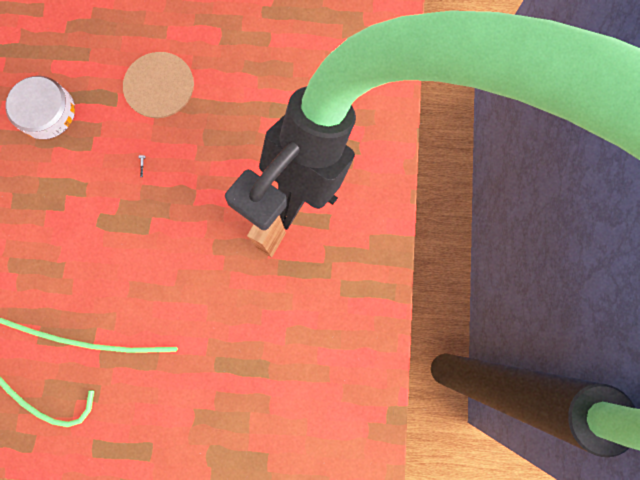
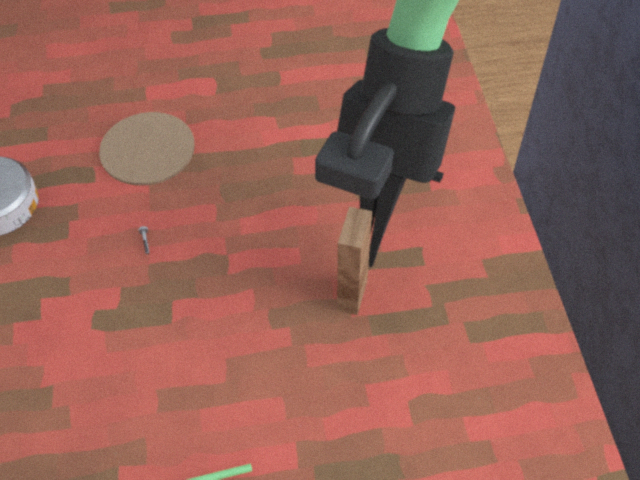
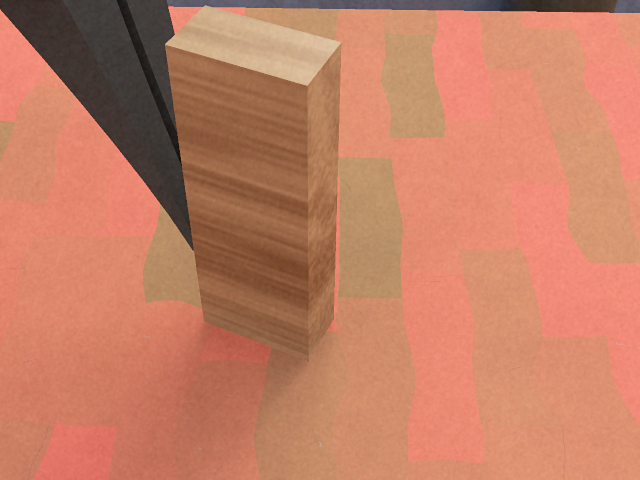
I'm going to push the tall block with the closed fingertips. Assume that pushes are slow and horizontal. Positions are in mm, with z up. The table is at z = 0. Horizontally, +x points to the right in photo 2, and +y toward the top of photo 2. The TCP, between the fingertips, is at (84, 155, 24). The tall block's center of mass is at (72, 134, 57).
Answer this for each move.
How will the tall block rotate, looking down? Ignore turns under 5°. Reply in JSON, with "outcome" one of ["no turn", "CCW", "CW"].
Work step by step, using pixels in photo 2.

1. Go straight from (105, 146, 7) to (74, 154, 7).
Center of mass: (353, 263)
Path: (386, 281) to (353, 274)
Looking along the push, its line passes 20 mm right of the center of mass.
Pushing on the right turns it counterclockwise.
Answer: {"outcome": "CCW"}
